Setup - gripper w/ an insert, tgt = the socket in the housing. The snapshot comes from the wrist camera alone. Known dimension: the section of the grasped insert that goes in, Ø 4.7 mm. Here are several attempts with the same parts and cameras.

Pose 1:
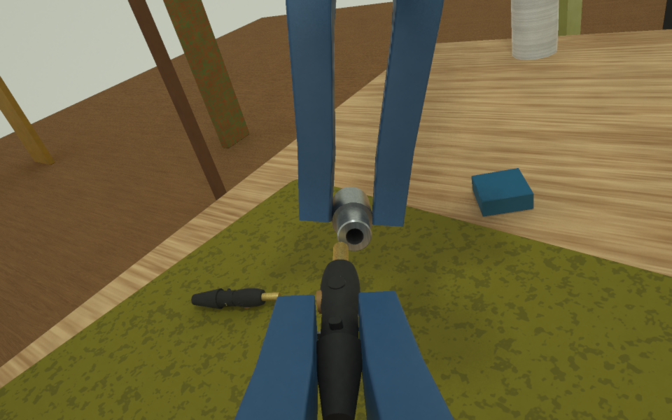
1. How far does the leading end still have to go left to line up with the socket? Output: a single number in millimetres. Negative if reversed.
-4.7

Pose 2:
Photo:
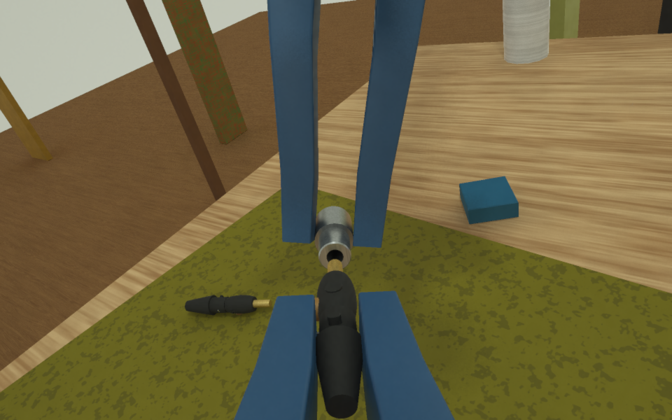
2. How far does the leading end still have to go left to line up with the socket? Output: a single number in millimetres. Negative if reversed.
-0.1

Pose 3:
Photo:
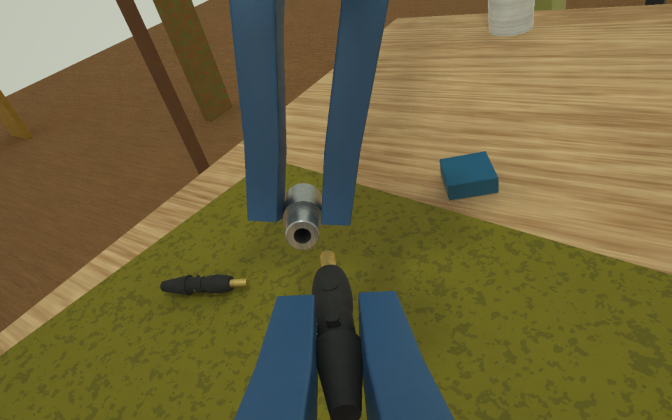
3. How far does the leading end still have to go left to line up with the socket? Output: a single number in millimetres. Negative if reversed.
7.8

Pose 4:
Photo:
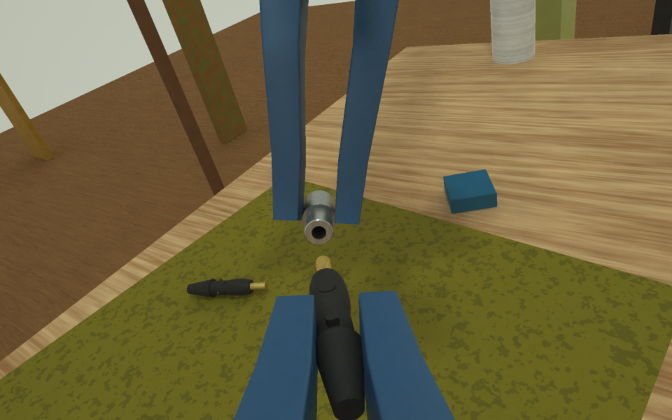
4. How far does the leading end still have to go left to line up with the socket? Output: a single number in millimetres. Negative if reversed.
1.5

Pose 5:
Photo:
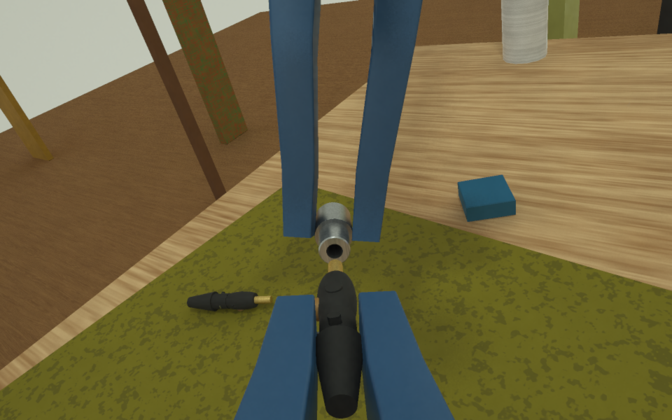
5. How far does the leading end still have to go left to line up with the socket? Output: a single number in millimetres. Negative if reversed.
0.0

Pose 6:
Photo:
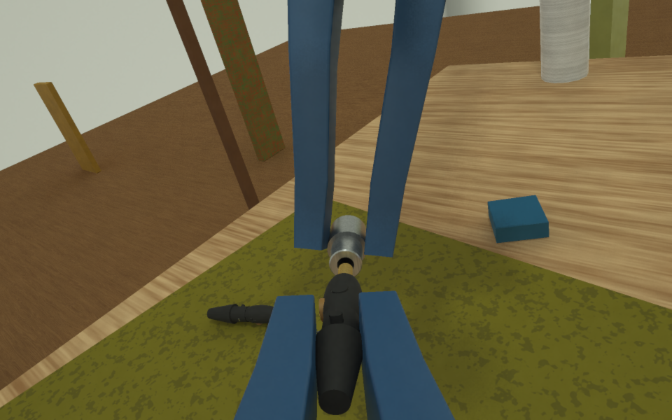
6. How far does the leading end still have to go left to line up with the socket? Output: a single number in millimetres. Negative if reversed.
0.1
